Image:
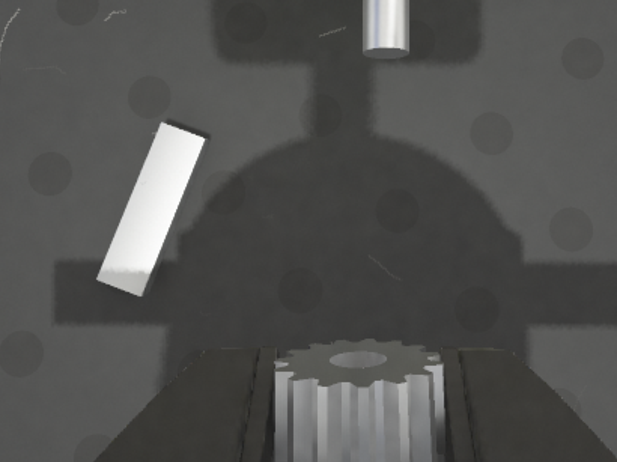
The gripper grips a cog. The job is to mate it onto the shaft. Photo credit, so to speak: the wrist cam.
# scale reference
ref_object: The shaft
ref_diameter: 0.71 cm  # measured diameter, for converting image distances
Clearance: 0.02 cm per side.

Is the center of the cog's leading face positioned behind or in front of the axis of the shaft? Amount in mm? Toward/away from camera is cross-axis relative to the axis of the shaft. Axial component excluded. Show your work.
Leading end at (358, 359), shaft at (385, 53)
Gap along the axis ≈ 42.6 mm
Pushed straight on, it lands at (360, 42)
Its miss has a component of 10.8 px toward the viewer
Scale that way ≈ 1.77 px/mm
Offset = 10.8 / 1.77 = 6.1 mm
Answer: in front, 6.1 mm

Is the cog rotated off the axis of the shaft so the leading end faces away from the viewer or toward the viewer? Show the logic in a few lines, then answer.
Leading end at (358, 359)
10 mm back along its center line: (359, 442)
If it were straight, that would be at (357, 439)
The difference has a component of 3.7 px toward the viewer
At about 4.2 px/mm, that's 3.7 / 4.2 = 0.9 mm
Its back end leans asin(0.9 / 10) = 5° that way, so its leading end points away from the viewer
Answer: away
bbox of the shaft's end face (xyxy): [362, 47, 409, 58]
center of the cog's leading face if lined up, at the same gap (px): (385, 343)
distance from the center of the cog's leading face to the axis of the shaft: 7.2 mm
